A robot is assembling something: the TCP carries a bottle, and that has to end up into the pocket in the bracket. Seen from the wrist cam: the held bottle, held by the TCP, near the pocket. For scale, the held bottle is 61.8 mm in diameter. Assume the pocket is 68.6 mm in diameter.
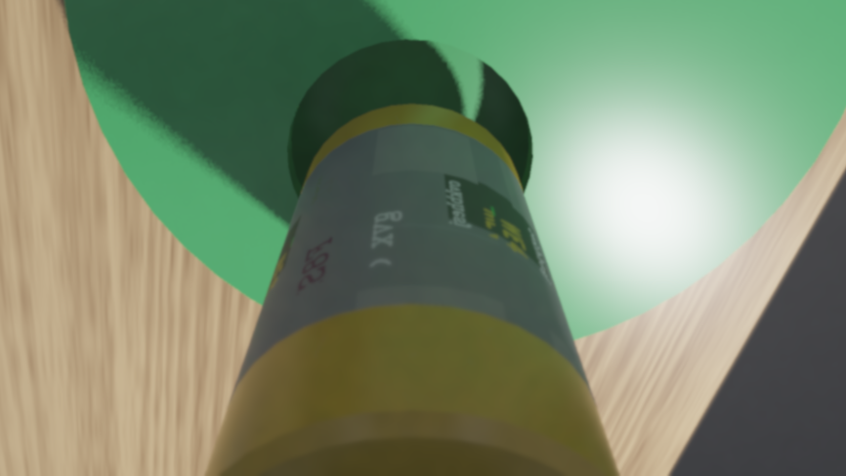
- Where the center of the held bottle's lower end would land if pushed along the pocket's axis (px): (412, 202)
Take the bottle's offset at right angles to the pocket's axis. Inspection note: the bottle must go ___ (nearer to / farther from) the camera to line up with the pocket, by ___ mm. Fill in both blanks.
Nearer to, 13 mm
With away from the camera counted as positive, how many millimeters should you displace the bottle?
-13 mm
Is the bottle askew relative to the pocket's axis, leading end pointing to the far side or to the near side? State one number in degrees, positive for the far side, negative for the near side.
-1
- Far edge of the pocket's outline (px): (412, 264)
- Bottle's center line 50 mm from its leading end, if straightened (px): (414, 313)
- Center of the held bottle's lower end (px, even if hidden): (412, 203)
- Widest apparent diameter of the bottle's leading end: 200 px
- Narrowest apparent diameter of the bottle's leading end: 175 px
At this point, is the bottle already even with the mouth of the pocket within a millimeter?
Yes
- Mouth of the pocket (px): (410, 162)
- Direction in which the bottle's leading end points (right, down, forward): [0.00, -0.47, 0.88]
